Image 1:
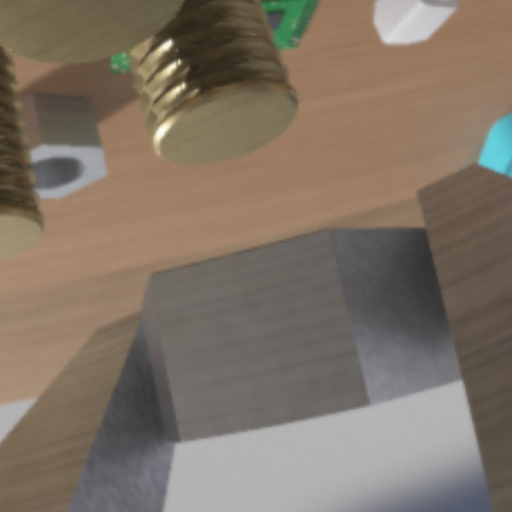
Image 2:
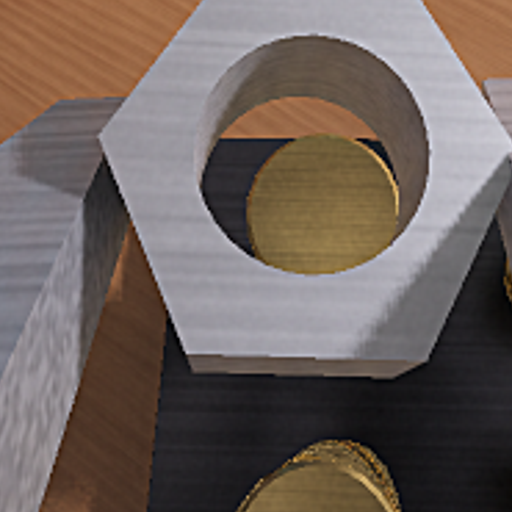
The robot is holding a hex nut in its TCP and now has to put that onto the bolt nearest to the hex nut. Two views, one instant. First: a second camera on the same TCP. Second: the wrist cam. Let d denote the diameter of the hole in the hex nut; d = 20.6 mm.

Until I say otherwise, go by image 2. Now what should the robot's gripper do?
Swing the hex nut's back end 8 degrees left and 2 degrees down in the image, pivoting on its leading end. Move the hex nut 1 mm right and 2 mm up in the image. Then slide it straight on.
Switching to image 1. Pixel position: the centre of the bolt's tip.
(228, 131)
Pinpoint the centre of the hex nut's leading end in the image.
(283, 269)
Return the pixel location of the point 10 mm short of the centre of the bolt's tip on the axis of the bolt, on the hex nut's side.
(252, 201)
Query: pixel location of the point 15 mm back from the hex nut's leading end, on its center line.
(312, 397)
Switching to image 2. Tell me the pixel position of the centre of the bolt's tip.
(323, 210)
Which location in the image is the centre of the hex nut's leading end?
(299, 194)
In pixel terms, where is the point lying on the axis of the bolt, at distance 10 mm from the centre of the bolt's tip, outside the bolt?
(319, 193)
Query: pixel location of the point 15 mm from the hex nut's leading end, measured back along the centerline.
(311, 152)
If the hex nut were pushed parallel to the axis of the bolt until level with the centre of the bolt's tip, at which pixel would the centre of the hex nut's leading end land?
(311, 227)
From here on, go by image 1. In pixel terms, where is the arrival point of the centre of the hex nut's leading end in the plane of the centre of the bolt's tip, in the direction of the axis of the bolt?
(232, 121)
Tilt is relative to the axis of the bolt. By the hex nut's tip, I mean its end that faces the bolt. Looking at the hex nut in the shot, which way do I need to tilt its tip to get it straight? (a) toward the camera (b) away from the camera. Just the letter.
b
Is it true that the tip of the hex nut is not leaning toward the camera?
No
